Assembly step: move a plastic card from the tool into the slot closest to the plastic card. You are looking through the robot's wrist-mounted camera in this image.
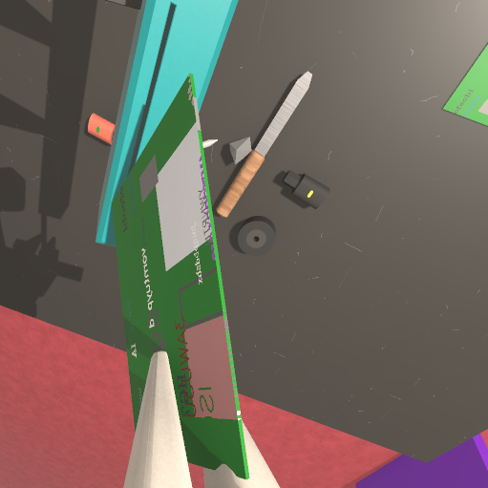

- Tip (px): [142, 153]
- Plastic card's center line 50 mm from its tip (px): [162, 323]
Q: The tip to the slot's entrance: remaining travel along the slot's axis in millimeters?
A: Unclear when looking along the axis: probably 10 to 23 mm. A look from the side would settle it.
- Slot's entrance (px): [143, 123]
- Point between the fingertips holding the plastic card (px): [180, 357]
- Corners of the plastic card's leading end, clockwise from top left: [186, 77], [189, 78], [115, 201], [112, 200]
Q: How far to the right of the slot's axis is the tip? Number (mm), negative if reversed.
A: -1.2
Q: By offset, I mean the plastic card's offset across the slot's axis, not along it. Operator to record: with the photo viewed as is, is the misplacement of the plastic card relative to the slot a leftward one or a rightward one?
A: Leftward
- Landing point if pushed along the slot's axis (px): [140, 138]
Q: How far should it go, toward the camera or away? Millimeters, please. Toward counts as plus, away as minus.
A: +3.8 mm
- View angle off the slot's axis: 15°
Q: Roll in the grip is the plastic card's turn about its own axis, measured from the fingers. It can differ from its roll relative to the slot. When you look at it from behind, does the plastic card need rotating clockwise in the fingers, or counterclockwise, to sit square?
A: counterclockwise
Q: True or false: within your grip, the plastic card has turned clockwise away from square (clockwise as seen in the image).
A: True
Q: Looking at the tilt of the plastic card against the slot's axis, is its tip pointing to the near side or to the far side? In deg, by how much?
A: Near side, 34°
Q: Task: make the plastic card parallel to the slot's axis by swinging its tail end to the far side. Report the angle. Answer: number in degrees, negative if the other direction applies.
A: -34
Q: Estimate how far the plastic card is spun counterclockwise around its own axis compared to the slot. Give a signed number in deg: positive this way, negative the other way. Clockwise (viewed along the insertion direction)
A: -5
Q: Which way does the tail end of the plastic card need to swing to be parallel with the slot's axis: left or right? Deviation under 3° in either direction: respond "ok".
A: ok
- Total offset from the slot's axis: 4.0 mm
